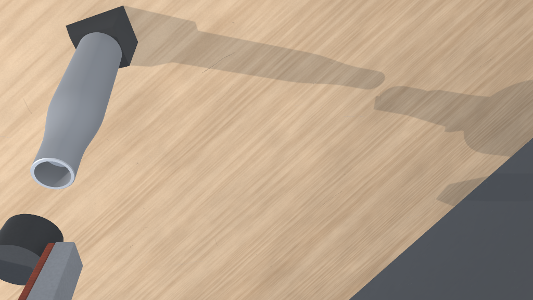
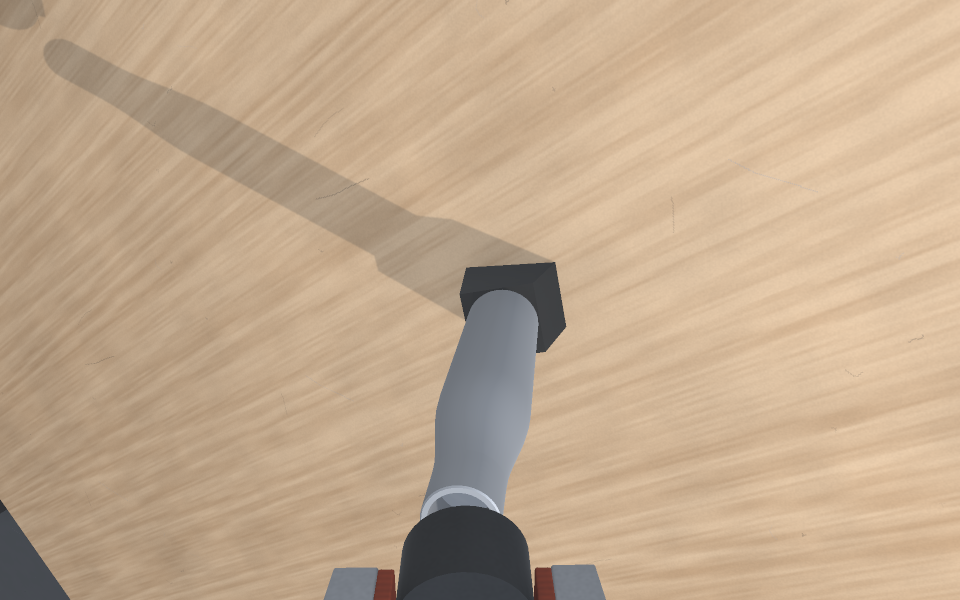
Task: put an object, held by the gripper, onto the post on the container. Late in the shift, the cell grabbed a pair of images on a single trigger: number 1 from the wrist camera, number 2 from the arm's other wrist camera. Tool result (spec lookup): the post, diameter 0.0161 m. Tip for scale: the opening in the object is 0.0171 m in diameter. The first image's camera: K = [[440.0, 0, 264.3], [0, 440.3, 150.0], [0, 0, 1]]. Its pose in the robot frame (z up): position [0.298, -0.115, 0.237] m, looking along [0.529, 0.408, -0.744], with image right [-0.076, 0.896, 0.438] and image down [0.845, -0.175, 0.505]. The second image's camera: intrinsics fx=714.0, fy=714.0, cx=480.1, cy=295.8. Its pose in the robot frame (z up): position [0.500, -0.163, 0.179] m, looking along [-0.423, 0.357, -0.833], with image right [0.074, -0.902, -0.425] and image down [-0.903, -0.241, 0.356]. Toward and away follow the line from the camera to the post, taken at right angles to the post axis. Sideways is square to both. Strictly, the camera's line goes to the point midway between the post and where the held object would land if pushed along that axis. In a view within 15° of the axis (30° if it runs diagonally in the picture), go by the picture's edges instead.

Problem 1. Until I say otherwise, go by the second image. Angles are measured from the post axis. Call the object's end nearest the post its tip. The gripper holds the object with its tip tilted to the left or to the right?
The tip is tilted to the left.
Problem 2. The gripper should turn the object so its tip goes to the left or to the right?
So the tip goes to the right.
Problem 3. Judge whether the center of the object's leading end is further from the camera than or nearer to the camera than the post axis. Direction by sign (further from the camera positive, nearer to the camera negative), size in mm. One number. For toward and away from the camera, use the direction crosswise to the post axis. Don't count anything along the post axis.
-10.0
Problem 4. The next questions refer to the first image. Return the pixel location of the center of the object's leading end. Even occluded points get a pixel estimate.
(34, 234)
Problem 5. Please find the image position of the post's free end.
(52, 174)
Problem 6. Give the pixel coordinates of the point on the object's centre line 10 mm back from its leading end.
(21, 255)
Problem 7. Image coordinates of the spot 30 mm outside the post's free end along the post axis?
(29, 234)
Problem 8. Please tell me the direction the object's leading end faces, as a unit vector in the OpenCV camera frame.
[0.00, -0.58, 0.82]
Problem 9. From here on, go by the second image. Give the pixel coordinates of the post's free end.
(460, 522)
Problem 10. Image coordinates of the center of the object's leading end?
(465, 556)
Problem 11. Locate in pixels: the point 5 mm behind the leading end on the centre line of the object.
(465, 579)
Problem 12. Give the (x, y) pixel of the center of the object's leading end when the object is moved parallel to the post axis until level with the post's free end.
(479, 481)
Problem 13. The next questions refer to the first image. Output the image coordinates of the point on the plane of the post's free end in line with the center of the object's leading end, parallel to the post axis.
(49, 193)
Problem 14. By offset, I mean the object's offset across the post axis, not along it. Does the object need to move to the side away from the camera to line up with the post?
No
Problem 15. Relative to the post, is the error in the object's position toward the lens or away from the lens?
Away from the lens
